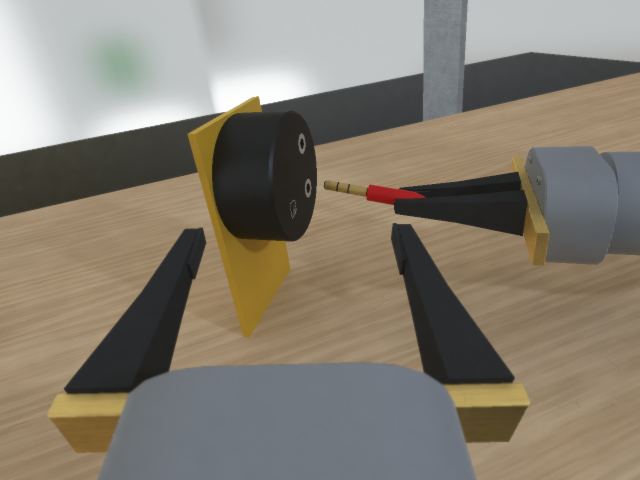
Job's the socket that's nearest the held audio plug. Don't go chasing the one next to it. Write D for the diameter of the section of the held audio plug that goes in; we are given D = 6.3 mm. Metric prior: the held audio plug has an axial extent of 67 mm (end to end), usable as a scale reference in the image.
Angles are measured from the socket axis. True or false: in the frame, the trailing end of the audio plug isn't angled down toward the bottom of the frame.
False
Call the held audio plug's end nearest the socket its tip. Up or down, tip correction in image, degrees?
Down 9.2°
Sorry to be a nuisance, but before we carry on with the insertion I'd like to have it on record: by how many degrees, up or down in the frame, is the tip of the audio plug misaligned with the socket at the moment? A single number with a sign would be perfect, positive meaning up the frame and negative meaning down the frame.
+9.2°
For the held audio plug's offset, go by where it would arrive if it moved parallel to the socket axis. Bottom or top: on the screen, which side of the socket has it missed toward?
top
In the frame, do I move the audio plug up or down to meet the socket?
down
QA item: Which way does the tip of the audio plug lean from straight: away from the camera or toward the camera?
The tip leans 4.1° toward the camera.
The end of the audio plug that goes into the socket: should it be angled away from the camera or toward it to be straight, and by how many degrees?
Away from the camera, 4.1°
